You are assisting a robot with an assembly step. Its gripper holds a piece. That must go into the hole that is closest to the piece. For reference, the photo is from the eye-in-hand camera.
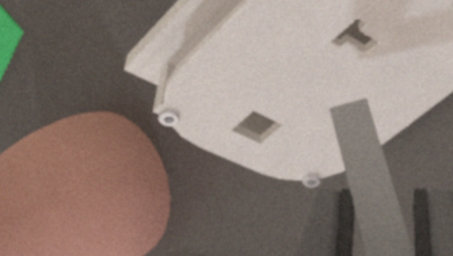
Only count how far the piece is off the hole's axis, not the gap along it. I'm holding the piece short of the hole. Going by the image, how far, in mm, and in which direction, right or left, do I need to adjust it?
3.4 mm, right

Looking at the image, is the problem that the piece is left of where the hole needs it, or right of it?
It's left of it.

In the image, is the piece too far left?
Yes

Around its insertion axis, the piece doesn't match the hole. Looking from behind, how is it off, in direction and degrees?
Clockwise by 40°

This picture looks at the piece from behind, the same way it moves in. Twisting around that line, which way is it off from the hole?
Clockwise.

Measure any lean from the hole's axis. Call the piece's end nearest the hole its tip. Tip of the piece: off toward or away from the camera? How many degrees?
Toward, 14°

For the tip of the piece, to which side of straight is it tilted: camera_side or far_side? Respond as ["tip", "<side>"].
["tip", "camera_side"]

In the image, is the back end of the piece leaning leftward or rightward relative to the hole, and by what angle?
Rightward, 8°

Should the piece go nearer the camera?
Yes

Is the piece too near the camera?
No
